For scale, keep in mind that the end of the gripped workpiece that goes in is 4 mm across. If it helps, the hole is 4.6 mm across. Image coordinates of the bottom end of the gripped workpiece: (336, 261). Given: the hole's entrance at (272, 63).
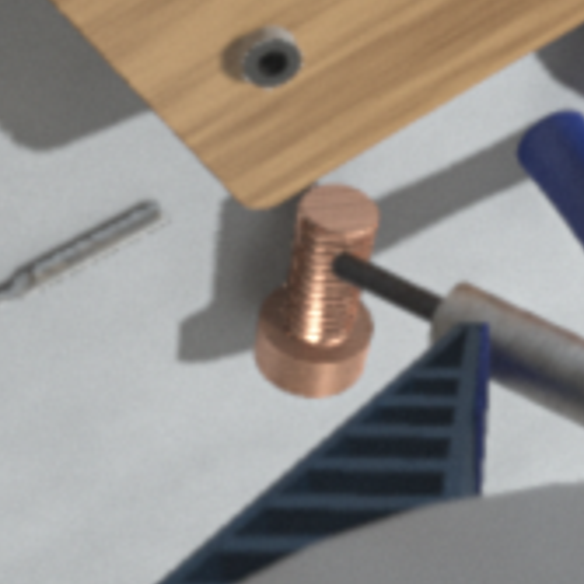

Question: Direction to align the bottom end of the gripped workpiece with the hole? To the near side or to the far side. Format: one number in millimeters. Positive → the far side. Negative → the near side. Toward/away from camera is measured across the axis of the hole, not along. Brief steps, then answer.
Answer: Tip at (336, 261), hole at (272, 63)
Gap along the axis ≈ 28.6 mm
Pushed straight in, it lands at (270, 127)
Its miss has a component of 57.6 px to the far side
Scale that way ≈ 5.35 px/mm
Offset = 57.6 / 5.35 = 10.8 mm
Answer: -10.8

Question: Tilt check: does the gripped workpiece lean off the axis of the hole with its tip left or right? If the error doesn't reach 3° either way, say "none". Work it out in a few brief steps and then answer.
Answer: Tip at (336, 261)
30 mm back along its center line: (528, 355)
If it were straight, that would be at (421, 435)
The difference has a component of 133.6 px right
At about 8.07 px/mm, that's 133.6 / 8.07 = 16.6 mm
Its rear end leans asin(16.6 / 30) = 34° that way, so its tip points left
Answer: left

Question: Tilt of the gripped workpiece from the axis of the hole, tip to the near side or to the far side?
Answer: near side

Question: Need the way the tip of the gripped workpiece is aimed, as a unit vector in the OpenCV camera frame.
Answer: [-0.88, -0.41, 0.25]

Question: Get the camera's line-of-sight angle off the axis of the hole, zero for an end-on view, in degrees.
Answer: 40

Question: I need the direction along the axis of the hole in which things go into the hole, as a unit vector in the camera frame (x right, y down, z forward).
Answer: [-0.45, -0.72, 0.53]

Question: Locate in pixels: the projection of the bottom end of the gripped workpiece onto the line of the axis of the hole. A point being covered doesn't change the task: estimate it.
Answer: (342, 198)
